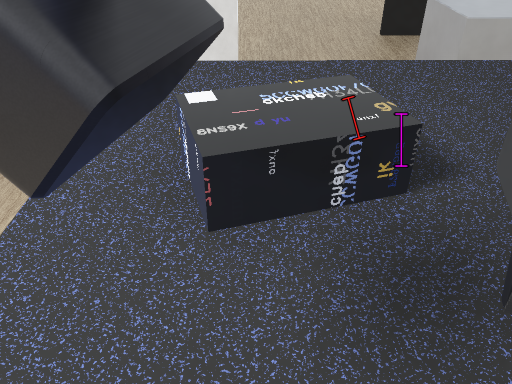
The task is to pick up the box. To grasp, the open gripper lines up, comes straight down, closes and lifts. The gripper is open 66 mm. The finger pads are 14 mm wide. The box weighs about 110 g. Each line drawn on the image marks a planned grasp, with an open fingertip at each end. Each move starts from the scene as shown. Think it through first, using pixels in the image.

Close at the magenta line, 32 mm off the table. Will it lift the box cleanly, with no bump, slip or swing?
Open fingertips: (401, 166) and (401, 114)
Way in: clear.
The fingers overlap it by 13 mm from their tips.
They meet a corner or a slope.
That's too steep for friction to hold.
Answer: No.

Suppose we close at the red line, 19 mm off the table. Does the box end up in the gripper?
Open fingertips: (359, 138) and (348, 98)
Way in: a finger hits the box at (377, 100).
Answer: No
